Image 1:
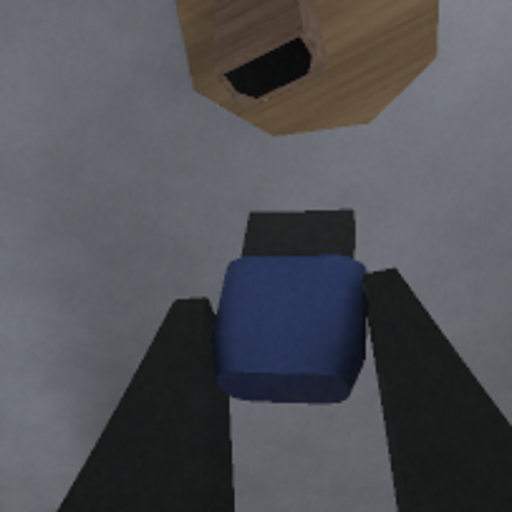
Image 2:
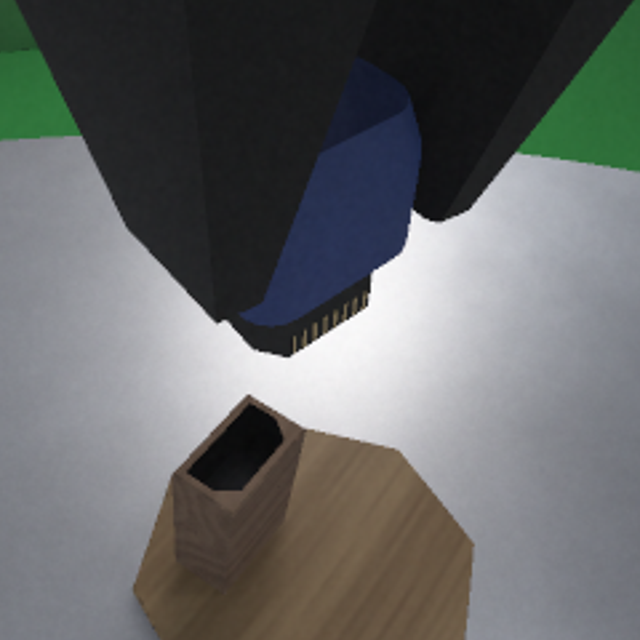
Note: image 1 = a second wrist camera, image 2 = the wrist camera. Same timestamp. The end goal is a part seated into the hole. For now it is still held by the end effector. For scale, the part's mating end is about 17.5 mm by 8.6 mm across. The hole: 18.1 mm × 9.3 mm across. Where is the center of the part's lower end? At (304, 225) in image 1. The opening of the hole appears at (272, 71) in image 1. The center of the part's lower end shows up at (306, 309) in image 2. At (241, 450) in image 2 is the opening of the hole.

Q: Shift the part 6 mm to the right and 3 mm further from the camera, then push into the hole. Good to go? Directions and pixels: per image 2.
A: No. That move goes the wrong way. Swing the part's tail end 6° to the right and 9° further from the camera, pivoting on its leading end. Turn it 19° anticlockwise, as seen from its tail end. Move the part 6 mm to the left and 3 mm further from the camera. Then push it straight in.
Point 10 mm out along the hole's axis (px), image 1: (275, 100)
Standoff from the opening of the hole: 38 mm
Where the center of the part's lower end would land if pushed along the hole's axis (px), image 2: (276, 472)
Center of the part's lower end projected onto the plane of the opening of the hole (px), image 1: (287, 94)
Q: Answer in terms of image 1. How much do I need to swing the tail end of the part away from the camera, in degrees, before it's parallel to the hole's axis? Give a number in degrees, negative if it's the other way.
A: -4
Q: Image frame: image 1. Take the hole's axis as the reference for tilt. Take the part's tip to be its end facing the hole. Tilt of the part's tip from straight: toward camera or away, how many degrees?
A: Toward, 4°
